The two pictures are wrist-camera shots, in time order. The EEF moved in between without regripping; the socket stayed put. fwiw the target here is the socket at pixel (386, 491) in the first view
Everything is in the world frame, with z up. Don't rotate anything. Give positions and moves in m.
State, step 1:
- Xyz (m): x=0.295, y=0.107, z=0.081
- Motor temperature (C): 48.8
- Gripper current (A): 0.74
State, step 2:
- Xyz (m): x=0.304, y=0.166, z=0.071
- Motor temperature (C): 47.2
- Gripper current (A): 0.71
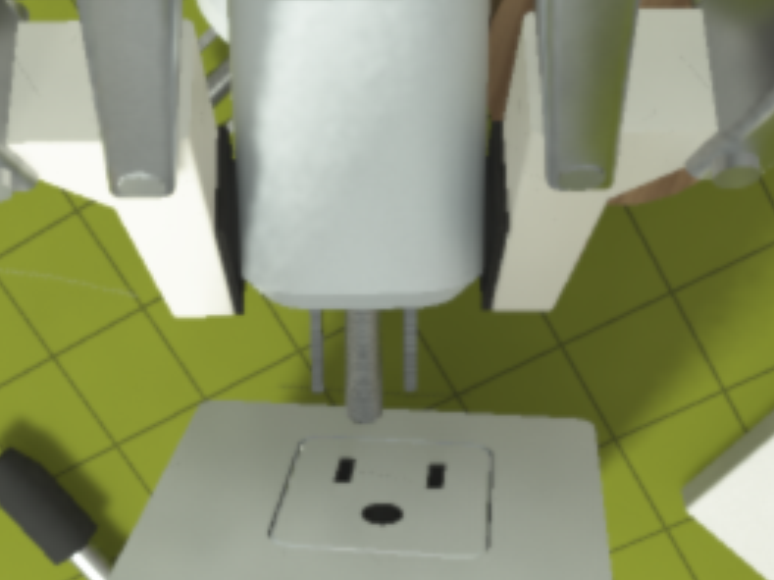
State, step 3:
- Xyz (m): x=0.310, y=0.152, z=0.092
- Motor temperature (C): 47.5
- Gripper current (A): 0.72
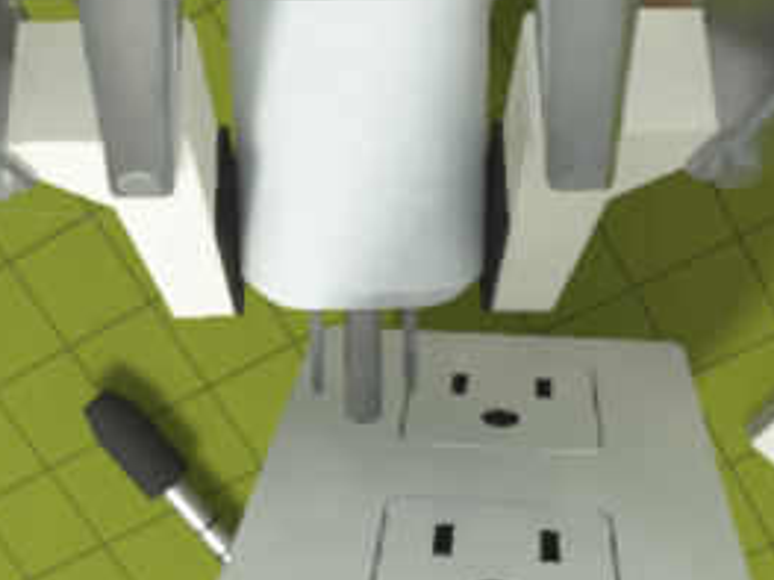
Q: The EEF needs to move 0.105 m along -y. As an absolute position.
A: x=0.310, y=0.047, z=0.092

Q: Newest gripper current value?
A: 0.72 A

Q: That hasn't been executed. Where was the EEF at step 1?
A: x=0.295, y=0.107, z=0.081
